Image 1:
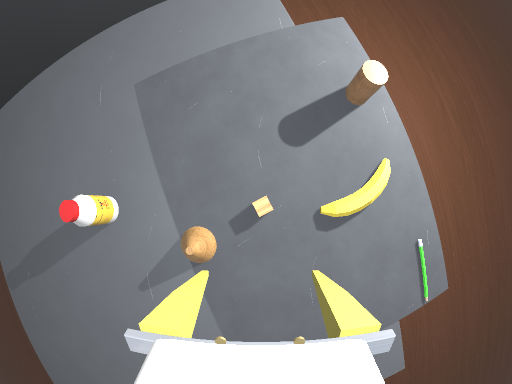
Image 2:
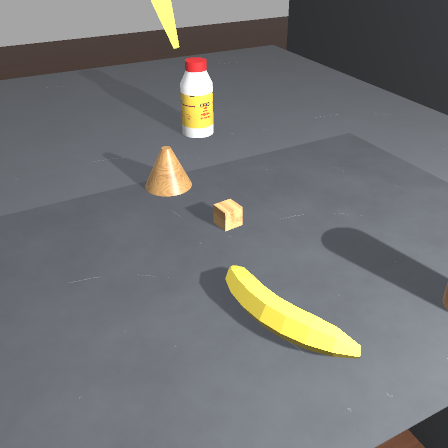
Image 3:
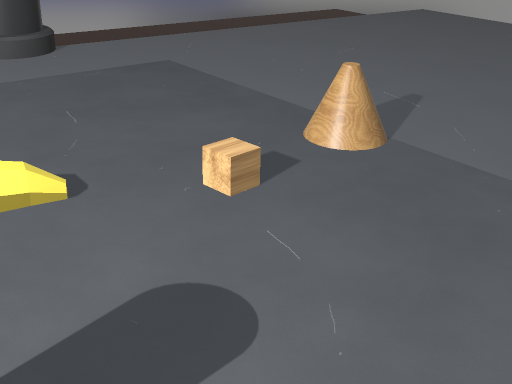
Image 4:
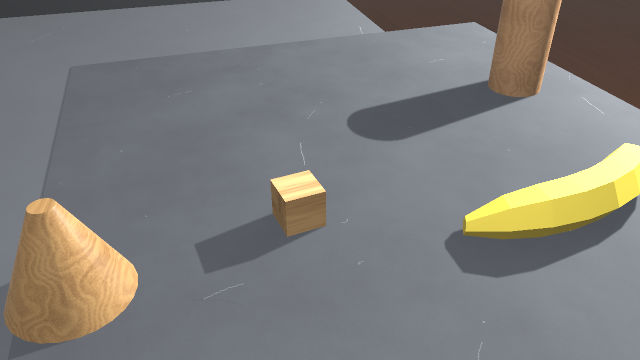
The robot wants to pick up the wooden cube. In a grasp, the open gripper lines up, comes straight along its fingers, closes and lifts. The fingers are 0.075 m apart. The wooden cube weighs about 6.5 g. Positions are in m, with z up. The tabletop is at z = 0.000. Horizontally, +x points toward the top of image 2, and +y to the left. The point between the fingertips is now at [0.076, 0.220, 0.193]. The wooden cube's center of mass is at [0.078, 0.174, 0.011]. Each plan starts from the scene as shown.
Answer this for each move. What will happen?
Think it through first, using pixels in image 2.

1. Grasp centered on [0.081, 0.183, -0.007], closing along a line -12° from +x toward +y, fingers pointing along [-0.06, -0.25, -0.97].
Open fingertips: [211, 247] and [227, 210]
Their height above the table: -0.007 m
Way in: a finger hits the table at [207, 242].
Answer: A finger hits the table on the way in.

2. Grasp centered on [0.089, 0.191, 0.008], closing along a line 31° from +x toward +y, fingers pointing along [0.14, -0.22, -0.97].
Open fingertips: [195, 197] and [231, 227]
Their height above the table: 0.008 m
Way in: clear.
The fingers overlap it by 0.014 m from their tips.
They meet a corner or a slope.
That's too steep for friction to hold.
Answer: It slips out as the fingers close.
